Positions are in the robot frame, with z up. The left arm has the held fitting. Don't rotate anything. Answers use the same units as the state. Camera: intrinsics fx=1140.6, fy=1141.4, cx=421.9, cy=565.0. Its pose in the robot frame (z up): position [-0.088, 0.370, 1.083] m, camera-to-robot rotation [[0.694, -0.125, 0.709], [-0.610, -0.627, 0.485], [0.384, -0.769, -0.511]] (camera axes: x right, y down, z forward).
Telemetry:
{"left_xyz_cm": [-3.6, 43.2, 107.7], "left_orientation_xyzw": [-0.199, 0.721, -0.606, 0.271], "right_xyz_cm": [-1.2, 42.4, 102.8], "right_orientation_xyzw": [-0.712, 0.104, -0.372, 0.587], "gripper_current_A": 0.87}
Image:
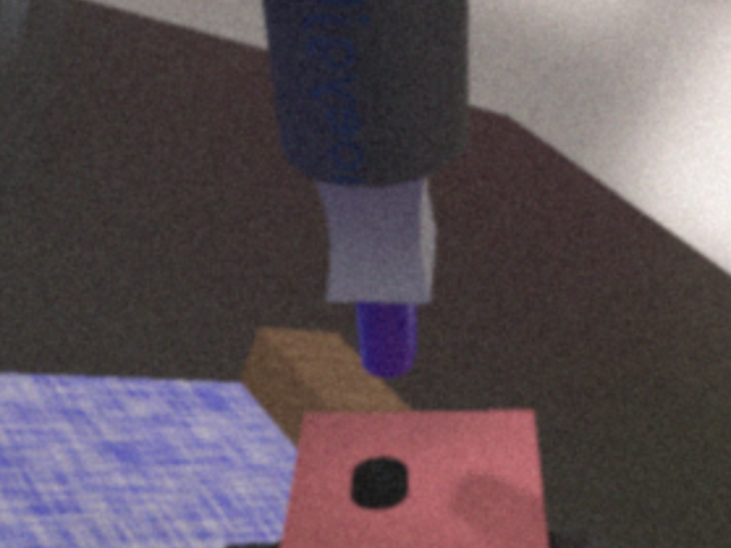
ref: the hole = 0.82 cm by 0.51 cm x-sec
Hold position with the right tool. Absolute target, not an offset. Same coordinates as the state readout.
[-1.2, 42.4, 102.8]
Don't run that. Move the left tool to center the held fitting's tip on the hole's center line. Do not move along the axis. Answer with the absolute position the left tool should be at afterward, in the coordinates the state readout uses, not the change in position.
[-3.9, 43.0, 107.6]
